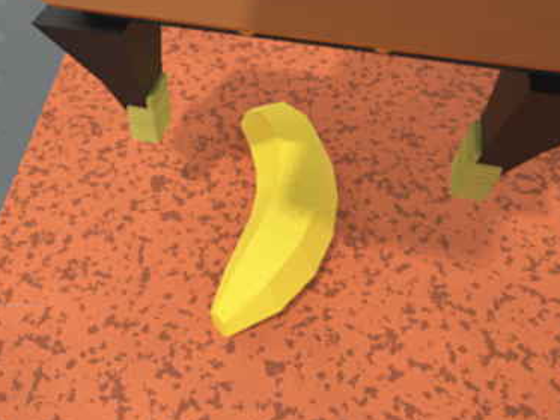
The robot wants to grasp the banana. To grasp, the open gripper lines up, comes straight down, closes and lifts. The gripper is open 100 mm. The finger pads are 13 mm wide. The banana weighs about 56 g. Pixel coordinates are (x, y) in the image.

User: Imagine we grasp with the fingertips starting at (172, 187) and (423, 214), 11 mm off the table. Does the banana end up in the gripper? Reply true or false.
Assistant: true
